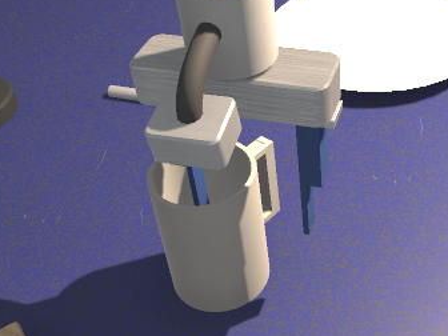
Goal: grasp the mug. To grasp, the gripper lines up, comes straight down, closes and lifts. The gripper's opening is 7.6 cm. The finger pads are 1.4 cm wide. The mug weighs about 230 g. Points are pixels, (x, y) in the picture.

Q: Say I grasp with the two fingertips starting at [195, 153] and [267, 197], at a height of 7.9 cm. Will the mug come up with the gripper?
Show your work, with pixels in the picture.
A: Way in: clear.
The fingers overlap it by 2.6 cm from their tips.
Width at the pads: 5.6 cm
Once gripped, the pads press on it head-on.
Weight: about 230 g
Center of mass: [219, 226], 2.3 cm horizontally from the middle of where it's gripped
The pads can hold that.
Answer: Yes
